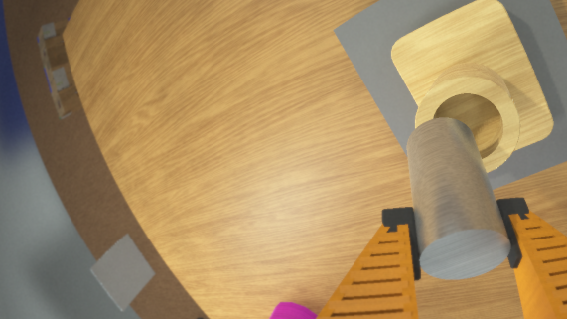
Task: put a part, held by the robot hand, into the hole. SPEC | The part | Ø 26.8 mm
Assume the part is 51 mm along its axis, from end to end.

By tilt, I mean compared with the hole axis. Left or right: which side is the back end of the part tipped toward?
Right

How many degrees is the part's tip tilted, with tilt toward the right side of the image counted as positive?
-16°

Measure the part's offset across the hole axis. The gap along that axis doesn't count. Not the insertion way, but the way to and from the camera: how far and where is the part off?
6.8 mm too far from the camera

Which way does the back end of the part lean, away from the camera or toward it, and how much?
Away from the camera, 15 degrees.

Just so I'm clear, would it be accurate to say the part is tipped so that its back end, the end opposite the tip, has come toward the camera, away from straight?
No

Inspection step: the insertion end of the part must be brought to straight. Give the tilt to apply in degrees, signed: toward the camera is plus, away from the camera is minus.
-15°

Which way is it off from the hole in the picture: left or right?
Left
